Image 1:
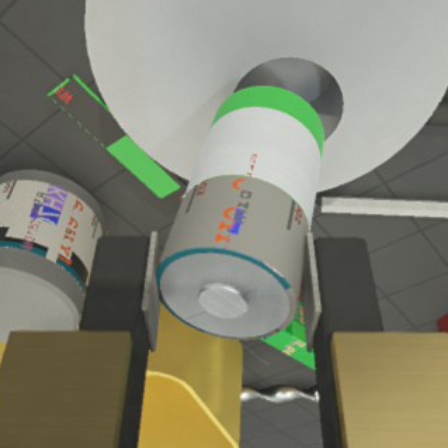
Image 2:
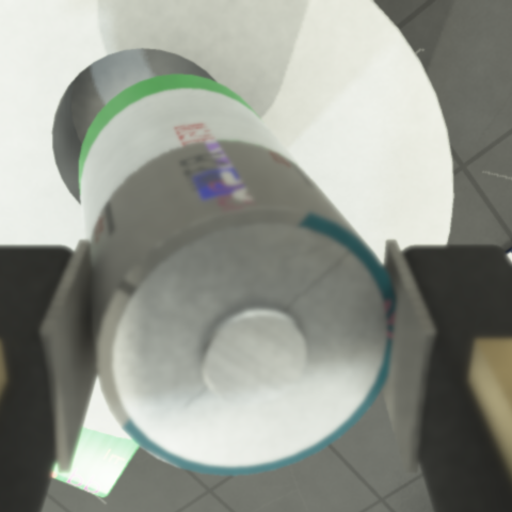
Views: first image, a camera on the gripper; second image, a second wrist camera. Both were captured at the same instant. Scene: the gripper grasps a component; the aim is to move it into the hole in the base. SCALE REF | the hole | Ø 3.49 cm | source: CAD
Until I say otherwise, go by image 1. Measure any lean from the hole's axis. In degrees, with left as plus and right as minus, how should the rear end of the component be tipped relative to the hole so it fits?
-9°

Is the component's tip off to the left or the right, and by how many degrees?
The right, 9°

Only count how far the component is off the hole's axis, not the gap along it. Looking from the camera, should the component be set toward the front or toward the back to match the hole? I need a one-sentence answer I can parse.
It should be set toward the back.

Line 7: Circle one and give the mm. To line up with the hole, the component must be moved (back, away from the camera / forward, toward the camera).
Back, away from the camera, 1 mm

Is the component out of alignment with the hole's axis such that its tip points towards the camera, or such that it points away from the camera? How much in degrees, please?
away, 1°

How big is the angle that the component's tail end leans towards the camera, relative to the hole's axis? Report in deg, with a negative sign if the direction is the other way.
1

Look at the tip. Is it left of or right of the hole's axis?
left
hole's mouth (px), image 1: (286,109)
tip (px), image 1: (267,135)
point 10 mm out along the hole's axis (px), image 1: (287,129)
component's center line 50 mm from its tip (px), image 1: (233,262)
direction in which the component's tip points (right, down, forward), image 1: [0.20, -0.75, 0.63]
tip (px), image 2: (177,172)
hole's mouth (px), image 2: (147,146)
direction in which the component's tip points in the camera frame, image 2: [-0.20, -0.47, 0.86]
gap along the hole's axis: 14 mm
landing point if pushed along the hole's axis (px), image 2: (178,148)
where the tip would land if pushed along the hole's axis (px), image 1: (268,107)

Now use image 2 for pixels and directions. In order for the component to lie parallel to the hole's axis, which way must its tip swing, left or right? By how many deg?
right, 9°

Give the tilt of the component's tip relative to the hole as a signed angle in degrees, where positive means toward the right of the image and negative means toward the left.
-9°
